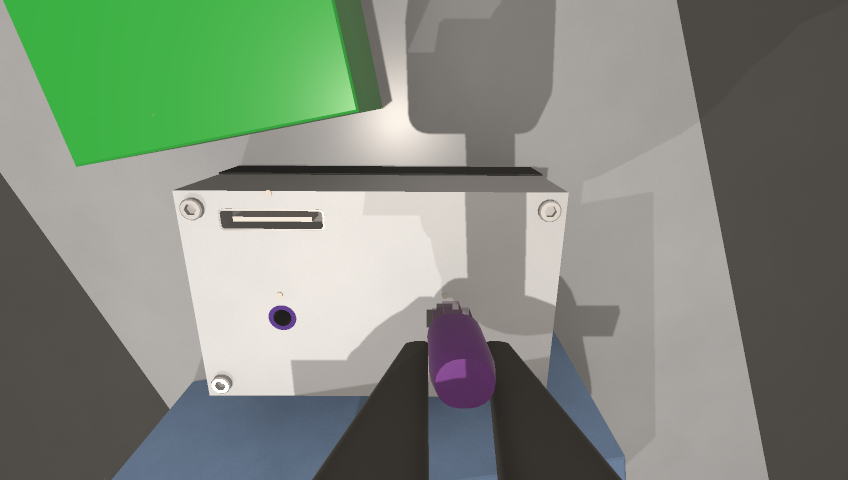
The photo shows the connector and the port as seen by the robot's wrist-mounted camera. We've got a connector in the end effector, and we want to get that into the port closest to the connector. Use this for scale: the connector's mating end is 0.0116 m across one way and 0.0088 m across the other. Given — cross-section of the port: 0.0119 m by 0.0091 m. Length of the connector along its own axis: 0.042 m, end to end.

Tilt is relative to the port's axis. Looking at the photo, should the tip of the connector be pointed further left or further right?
It should be pointed further right.
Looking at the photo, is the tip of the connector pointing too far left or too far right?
It's pointing too far left.
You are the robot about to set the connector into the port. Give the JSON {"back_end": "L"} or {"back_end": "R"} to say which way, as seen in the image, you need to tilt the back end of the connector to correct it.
{"back_end": "L"}
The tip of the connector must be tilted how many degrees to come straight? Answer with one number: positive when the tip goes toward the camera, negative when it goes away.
+9°
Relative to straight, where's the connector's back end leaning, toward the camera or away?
It's leaning toward the camera.
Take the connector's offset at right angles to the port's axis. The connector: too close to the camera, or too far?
Too close
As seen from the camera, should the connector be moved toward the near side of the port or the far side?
far
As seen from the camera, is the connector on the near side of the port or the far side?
near
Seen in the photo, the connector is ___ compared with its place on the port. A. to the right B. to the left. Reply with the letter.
A
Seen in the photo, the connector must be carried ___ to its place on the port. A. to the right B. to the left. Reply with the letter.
B
